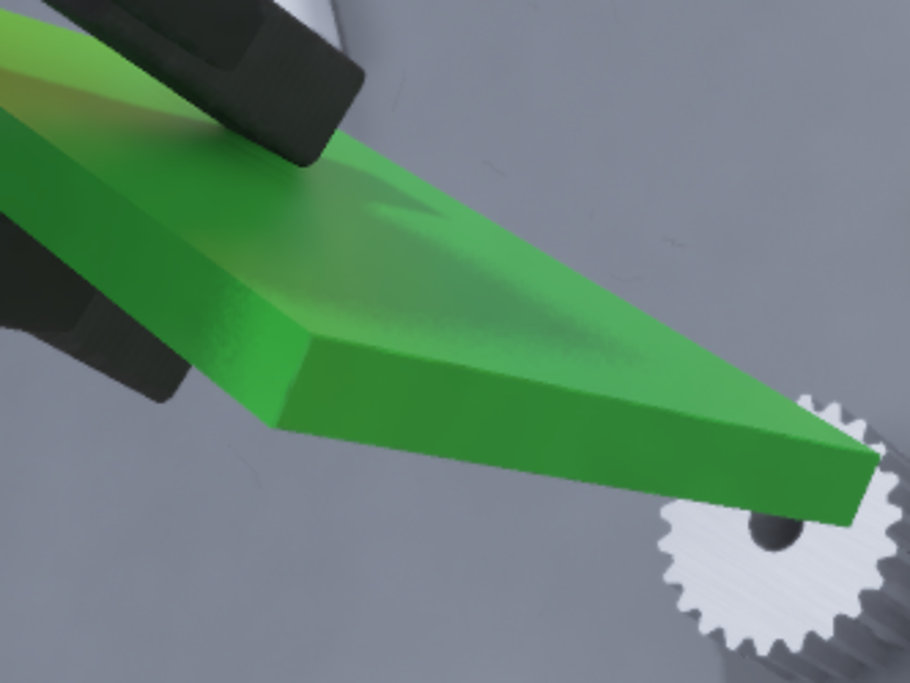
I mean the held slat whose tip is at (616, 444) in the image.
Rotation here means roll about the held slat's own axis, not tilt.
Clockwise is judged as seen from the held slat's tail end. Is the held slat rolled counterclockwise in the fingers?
No

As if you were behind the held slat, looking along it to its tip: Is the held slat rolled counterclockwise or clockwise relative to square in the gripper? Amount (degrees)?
Clockwise, 15 degrees
